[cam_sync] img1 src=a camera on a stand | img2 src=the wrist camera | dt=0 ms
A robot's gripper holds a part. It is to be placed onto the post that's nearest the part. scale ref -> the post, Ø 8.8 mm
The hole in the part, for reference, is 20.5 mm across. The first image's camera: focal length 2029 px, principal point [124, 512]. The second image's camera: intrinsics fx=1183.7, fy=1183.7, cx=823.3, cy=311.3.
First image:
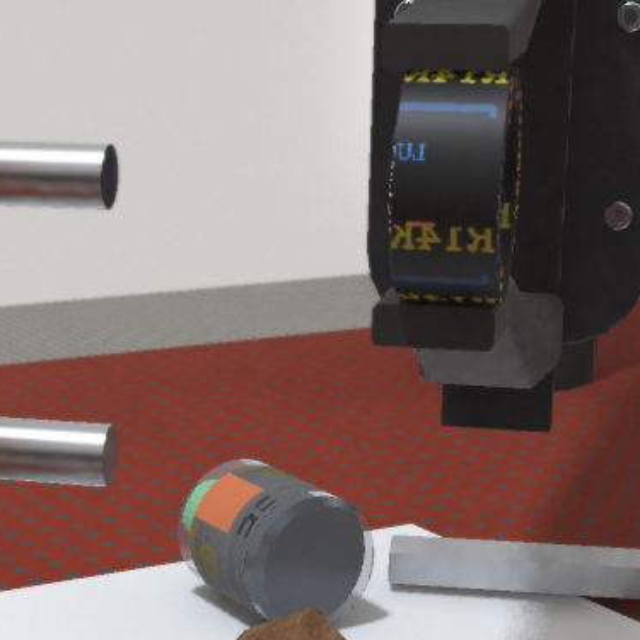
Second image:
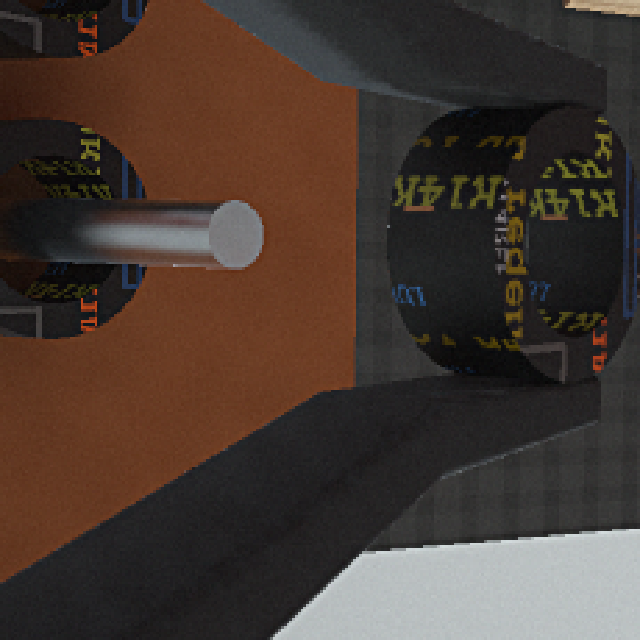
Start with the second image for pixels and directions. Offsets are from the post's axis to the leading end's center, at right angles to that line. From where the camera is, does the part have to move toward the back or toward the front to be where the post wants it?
back
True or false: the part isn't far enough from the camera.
True
